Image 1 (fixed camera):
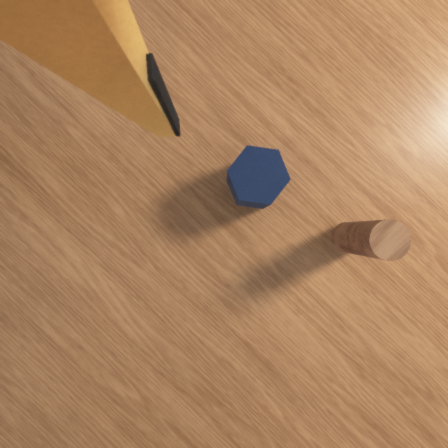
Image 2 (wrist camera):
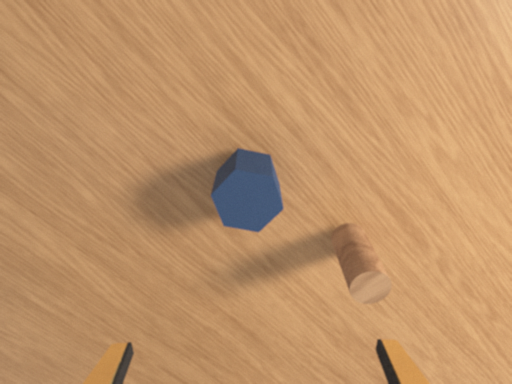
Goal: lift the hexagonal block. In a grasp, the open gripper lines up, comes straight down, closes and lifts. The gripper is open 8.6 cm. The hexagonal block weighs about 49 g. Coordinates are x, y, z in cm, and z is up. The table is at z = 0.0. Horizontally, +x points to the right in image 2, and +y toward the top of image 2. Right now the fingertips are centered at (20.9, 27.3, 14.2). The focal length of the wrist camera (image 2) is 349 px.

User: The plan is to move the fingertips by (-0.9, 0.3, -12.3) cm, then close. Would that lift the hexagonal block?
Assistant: Yes

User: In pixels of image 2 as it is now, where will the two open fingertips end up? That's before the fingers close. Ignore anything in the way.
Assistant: (175, 190) and (304, 188)
